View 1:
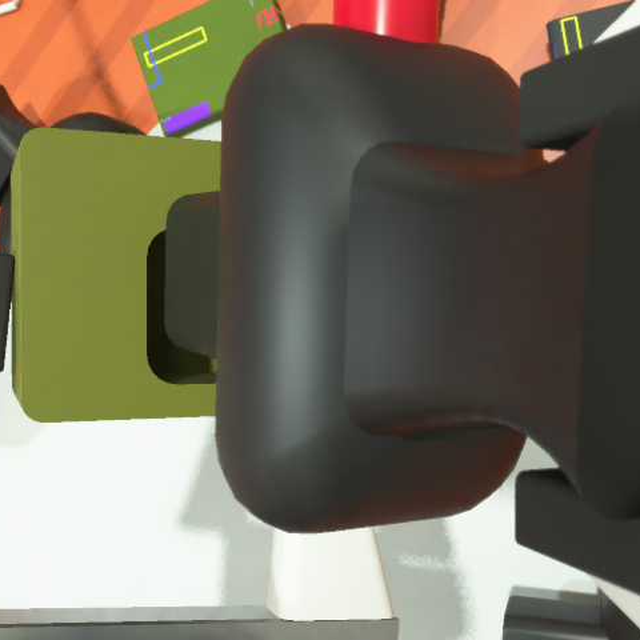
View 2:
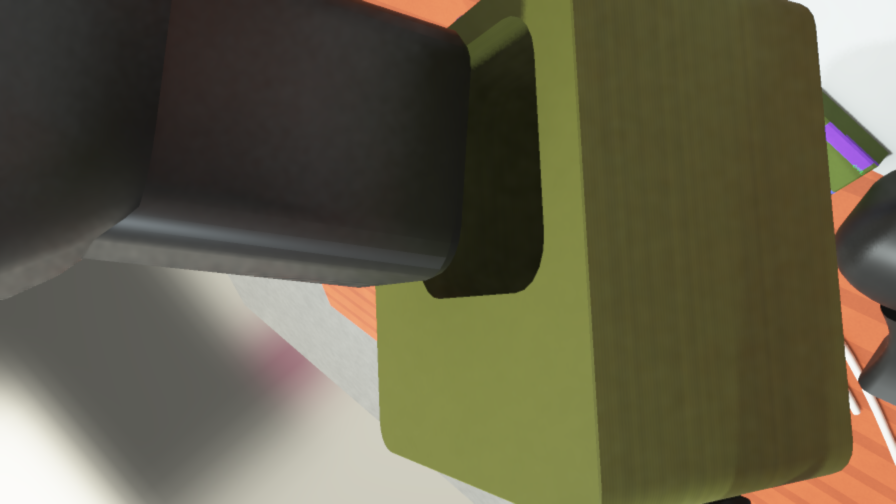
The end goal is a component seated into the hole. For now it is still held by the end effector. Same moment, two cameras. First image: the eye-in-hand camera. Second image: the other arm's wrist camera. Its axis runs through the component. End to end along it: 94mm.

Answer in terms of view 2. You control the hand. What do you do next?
Tilt the component's tail end 7 degrees toward the bottom of the picture, pivoting on its leading end. Move the component 5 mm to the near side. Then push it straight in.
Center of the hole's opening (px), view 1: [224, 306]
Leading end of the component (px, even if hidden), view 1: [236, 273]
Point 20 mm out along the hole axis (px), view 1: [259, 306]
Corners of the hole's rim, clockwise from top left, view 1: [146, 225], [298, 232], [297, 381], [146, 385]
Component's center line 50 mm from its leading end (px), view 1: [401, 286]
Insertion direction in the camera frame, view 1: [-0.39, -0.03, 0.92]
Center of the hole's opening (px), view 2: [467, 170]
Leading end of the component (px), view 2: [408, 170]
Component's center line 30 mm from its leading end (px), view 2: [89, 105]
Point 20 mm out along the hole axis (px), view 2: [267, 158]
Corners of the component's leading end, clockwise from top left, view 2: [371, 96], [473, 27], [458, 272], [356, 285]
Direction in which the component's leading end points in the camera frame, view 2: [0.86, 0.12, 0.49]
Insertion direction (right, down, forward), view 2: [0.89, 0.00, 0.46]
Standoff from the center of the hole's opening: 4 mm
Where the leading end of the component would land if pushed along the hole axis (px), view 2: [444, 172]
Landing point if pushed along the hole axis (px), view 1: [229, 274]
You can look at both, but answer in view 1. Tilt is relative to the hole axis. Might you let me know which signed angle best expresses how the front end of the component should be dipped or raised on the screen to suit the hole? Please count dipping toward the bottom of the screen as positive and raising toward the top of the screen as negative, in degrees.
+3°
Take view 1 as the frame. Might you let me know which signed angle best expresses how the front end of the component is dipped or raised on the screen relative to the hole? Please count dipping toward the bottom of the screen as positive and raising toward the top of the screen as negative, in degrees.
-3°
